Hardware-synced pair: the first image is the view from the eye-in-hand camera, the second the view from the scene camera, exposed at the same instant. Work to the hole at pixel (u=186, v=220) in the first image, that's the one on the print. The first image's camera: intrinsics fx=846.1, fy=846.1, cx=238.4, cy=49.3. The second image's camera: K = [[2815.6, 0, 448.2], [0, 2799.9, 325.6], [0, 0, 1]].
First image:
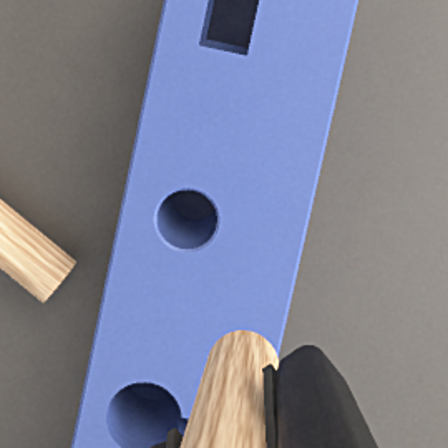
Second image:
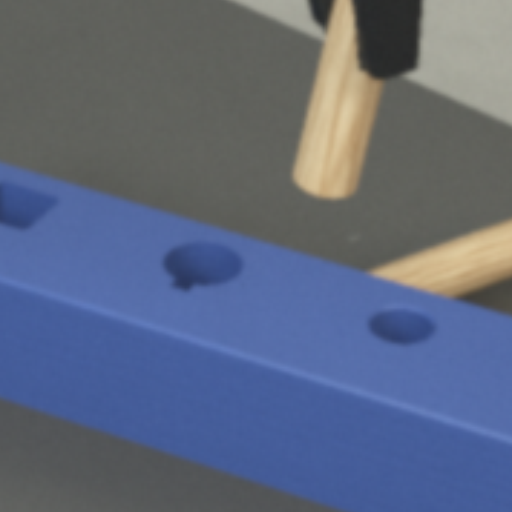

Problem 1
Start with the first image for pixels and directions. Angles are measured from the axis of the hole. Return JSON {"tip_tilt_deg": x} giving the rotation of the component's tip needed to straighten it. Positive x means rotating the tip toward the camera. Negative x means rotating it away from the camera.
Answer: {"tip_tilt_deg": 9}
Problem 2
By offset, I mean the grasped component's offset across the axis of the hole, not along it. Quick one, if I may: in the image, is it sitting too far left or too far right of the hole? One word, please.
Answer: right
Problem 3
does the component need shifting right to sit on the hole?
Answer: no
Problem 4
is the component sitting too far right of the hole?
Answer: yes
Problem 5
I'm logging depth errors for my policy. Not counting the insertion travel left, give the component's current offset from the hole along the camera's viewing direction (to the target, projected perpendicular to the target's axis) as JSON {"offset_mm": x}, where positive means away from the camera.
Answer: {"offset_mm": 10.9}
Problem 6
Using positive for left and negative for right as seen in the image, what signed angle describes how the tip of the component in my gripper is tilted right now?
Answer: -3°
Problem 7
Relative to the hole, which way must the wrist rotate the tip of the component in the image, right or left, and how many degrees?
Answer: Left, 3 degrees
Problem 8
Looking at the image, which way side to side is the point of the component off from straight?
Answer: Right
